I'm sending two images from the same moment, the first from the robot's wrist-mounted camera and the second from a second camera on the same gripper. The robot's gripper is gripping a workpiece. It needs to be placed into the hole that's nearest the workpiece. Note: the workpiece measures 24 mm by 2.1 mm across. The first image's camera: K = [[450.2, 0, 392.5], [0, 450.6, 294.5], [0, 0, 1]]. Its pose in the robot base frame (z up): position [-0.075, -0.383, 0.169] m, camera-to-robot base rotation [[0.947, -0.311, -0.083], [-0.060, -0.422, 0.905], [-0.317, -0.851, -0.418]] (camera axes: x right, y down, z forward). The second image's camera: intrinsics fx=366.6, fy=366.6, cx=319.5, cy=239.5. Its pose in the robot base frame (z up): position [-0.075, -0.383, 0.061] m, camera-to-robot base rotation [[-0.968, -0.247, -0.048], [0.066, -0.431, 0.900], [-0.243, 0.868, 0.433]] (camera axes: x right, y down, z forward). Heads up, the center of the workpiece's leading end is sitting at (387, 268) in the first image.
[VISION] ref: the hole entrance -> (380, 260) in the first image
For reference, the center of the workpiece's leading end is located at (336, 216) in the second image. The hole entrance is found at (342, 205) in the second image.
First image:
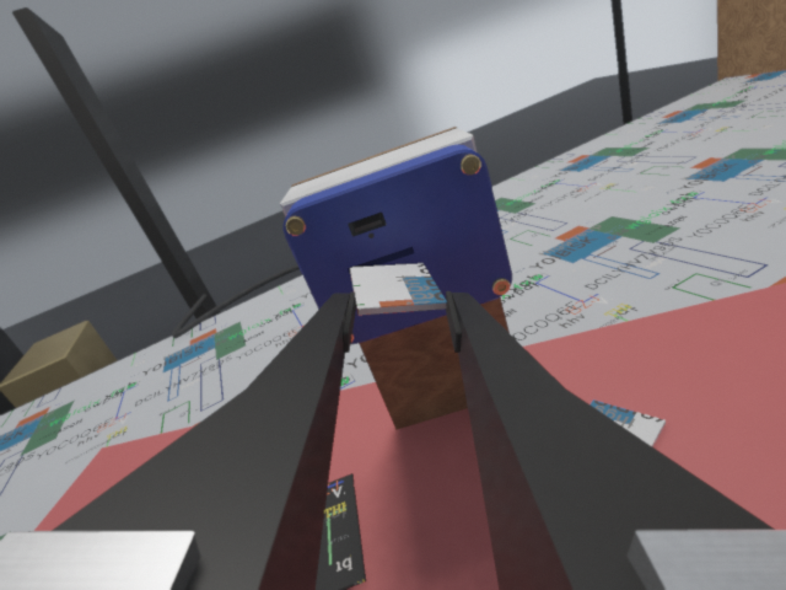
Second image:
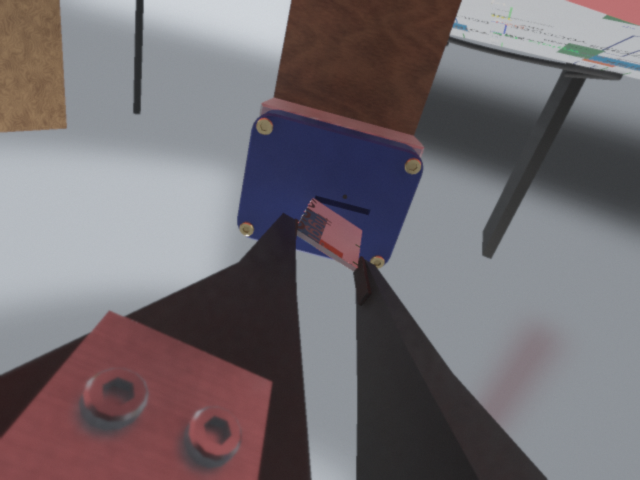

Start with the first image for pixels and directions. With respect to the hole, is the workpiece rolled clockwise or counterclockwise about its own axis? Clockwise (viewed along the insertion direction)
Clockwise
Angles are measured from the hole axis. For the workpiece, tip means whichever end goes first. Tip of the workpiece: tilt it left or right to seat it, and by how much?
Right by 5°
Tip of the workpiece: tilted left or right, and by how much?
Left by 5°
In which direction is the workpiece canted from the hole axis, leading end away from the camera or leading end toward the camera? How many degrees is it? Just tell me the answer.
Away, 1 deg
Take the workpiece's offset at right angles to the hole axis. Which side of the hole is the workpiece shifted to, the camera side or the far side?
The camera side, 1.4 mm.
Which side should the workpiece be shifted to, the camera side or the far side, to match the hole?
The far side, 1.4 mm.
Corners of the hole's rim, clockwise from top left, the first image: (346, 268), (412, 246), (414, 253), (349, 275)
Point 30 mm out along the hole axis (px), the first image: (384, 297)
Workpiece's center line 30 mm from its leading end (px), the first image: (401, 305)
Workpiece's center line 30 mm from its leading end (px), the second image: (325, 248)
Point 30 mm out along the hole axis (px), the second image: (341, 234)
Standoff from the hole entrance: 11.4 mm
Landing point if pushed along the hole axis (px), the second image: (336, 206)
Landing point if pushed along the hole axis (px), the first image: (385, 256)
